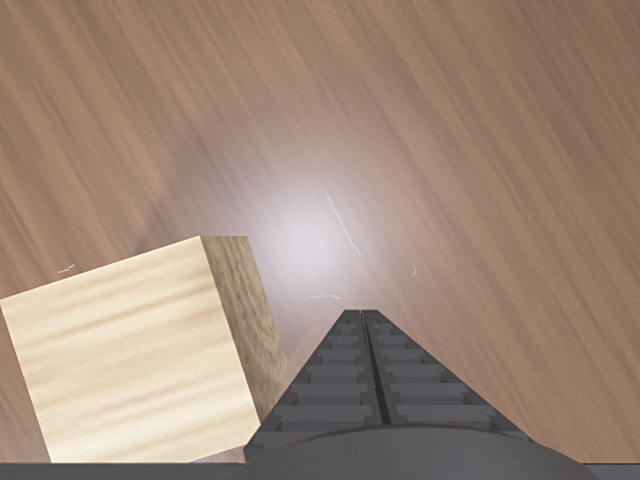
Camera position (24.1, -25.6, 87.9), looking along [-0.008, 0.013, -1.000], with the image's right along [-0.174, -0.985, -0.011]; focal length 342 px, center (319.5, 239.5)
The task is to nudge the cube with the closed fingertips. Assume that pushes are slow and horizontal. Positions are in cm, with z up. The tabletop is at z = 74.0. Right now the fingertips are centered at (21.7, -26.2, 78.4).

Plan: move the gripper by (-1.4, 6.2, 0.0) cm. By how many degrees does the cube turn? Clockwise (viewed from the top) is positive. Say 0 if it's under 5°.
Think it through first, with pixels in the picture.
The push goes from (360, 316) to (149, 404).
In the picture, it goes mostly left.
The center of mass is at (176, 337). Projected to the push's height, it's at (151, 355).
The push's line passes below the center of mass.
Pushing left, below the center of mass, turns it clockwise.
Answer: 50

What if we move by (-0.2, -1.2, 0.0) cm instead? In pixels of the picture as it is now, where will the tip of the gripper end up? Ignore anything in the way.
(403, 316)
